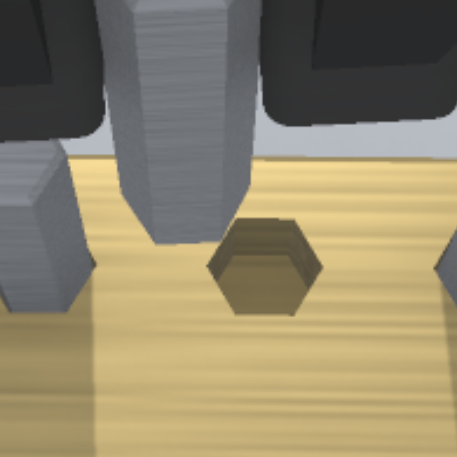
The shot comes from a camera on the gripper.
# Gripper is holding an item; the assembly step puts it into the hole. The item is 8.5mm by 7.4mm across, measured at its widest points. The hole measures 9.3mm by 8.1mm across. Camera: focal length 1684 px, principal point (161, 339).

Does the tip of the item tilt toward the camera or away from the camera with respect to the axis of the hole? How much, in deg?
0°
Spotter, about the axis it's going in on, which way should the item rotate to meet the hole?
Clockwise
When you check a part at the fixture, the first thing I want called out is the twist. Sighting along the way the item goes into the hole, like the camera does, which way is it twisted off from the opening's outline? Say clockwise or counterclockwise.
counterclockwise
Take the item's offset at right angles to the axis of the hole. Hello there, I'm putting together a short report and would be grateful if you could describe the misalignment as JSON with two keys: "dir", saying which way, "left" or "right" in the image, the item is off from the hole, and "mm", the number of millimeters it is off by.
{"dir": "left", "mm": 6}
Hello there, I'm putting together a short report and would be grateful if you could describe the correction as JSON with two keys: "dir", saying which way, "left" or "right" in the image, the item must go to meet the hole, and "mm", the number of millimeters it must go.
{"dir": "right", "mm": 6}
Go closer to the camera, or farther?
Farther.
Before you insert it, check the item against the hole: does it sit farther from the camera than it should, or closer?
Closer
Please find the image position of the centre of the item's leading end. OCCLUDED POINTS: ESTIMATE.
(185, 192)
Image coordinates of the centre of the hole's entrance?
(264, 266)
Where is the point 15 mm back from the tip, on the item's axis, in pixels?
(182, 107)
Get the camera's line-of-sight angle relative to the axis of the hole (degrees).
17°
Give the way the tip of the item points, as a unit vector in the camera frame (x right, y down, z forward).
[0.02, 0.24, 0.97]
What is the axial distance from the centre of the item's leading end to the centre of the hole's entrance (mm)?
24 mm
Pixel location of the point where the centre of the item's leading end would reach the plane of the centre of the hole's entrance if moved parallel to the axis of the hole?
(188, 289)
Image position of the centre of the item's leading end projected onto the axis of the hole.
(277, 165)
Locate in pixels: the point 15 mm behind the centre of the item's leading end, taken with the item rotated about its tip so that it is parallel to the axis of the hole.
(182, 107)
